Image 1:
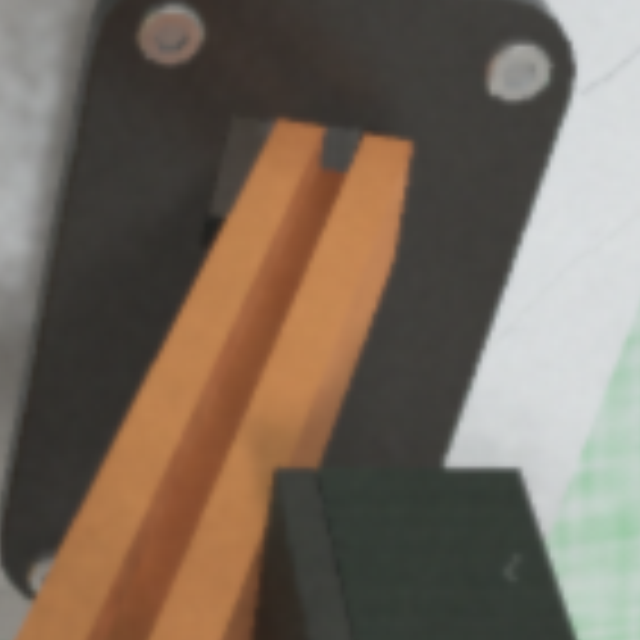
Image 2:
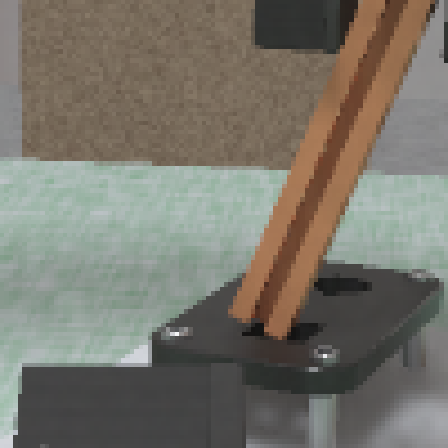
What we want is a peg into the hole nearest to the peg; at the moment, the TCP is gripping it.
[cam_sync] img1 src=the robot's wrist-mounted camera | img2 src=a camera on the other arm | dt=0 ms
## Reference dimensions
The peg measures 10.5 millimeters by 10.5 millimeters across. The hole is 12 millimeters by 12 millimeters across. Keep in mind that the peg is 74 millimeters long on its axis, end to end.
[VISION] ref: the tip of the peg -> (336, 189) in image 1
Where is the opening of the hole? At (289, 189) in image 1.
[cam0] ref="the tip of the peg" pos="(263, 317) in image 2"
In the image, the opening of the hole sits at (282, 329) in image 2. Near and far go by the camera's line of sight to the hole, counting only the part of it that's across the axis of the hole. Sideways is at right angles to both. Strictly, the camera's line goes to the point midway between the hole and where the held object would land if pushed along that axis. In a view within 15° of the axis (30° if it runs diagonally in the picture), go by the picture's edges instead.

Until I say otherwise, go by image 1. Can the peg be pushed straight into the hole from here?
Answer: No. Tilt the peg's back end 19 degrees to the right and 10 degrees further from the camera, pivoting on its tip. Roll it 7 degrees clockwise, as seen from its back end. Move the peg 3.6 mm to the left. Then push it straight in.
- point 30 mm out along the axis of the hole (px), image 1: (355, 411)
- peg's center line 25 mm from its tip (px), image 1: (268, 348)
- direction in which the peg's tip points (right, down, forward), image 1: [0.35, -0.52, 0.78]
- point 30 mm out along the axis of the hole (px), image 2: (288, 164)
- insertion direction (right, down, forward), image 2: [-0.02, 0.96, 0.28]
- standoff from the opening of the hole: 2.2 mm
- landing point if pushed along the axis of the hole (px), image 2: (262, 329)
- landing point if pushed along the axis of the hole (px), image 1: (331, 175)
